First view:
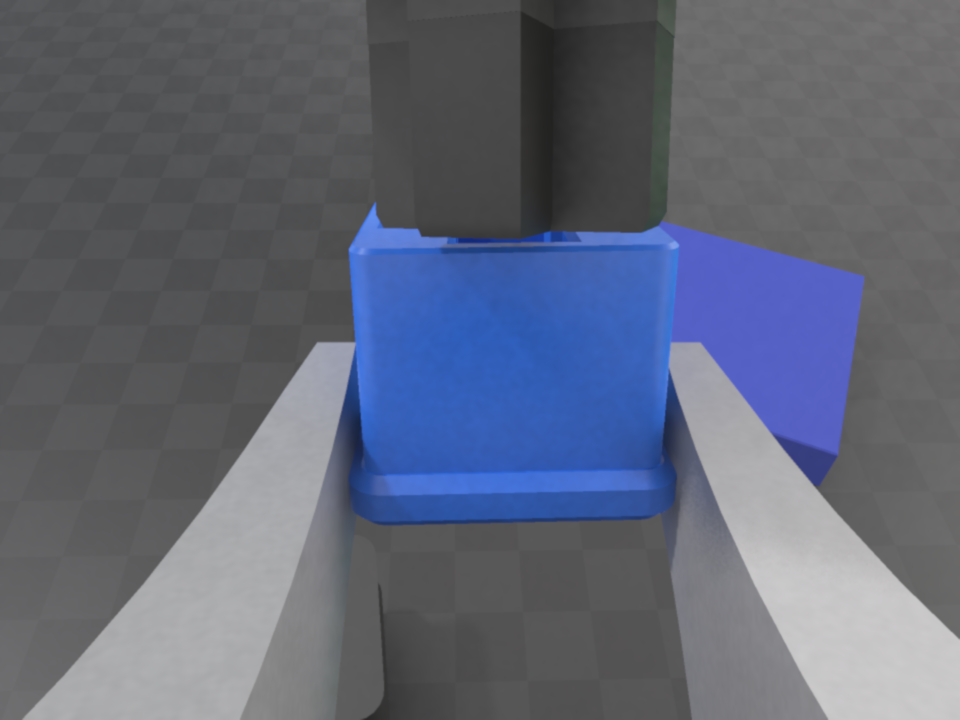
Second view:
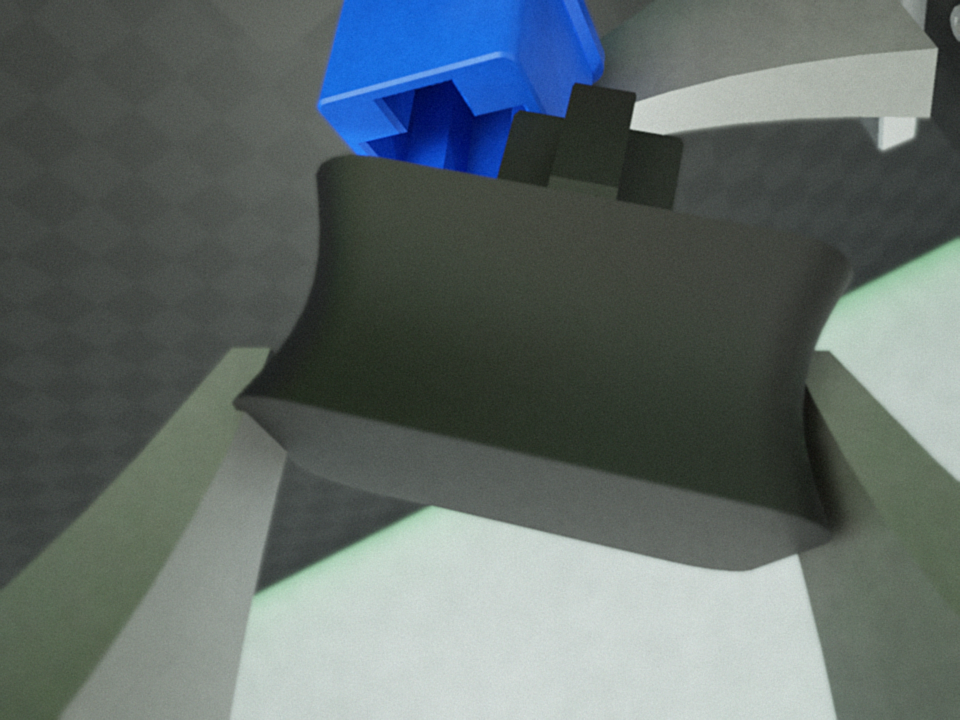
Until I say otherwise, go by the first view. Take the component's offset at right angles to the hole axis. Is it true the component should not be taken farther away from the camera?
No

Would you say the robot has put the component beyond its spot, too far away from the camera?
No

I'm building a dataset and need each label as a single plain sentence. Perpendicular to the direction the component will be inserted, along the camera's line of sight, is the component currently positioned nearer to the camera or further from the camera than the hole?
It is positioned nearer to the camera.

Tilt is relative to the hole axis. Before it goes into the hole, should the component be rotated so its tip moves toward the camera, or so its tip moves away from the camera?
It should be rotated so its tip moves away from the camera.

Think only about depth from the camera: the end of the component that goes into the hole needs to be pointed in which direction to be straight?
Away from the camera

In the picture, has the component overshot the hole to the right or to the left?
It has overshot to the right.

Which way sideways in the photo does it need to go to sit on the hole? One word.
left

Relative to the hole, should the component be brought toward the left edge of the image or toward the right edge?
It should be brought toward the left edge.
